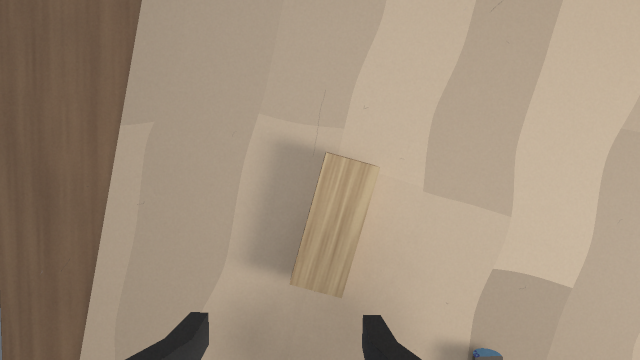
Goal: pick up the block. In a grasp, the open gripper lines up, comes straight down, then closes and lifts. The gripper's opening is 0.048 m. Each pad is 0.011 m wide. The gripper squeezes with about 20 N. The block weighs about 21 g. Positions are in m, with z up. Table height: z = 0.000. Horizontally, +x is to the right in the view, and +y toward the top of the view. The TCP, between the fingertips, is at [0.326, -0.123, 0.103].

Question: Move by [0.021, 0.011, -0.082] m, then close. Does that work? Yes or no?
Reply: No

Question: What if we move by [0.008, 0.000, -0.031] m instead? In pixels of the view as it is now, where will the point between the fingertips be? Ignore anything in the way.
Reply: [312, 291]

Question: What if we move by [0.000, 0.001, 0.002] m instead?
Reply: [285, 328]
